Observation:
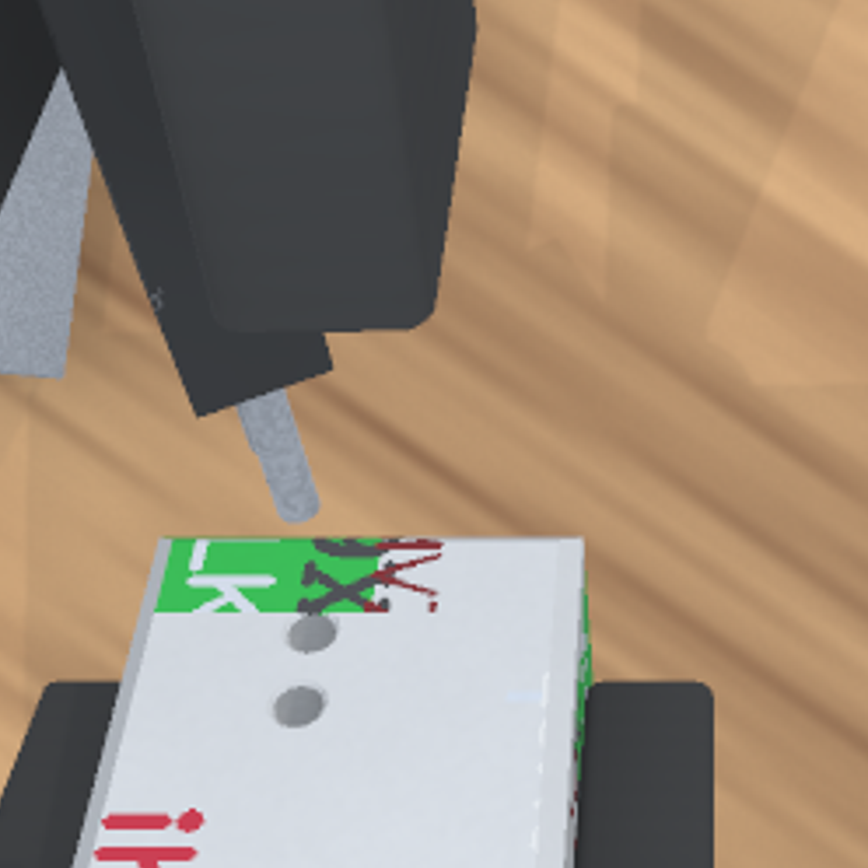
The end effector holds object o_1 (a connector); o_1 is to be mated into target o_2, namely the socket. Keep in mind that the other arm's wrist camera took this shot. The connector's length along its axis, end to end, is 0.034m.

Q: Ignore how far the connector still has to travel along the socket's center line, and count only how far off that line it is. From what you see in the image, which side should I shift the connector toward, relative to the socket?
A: The left
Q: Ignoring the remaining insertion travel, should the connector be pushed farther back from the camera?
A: Yes.
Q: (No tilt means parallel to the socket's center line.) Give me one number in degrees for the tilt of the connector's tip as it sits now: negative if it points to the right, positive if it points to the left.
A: -4°
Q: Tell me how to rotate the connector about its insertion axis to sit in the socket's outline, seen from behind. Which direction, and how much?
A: Clockwise, 25 degrees
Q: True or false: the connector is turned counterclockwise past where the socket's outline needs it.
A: True
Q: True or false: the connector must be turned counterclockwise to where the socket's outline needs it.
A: False
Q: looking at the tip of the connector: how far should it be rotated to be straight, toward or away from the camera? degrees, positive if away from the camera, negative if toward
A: +3°
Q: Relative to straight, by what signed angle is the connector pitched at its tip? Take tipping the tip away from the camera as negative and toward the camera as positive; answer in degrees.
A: +3°
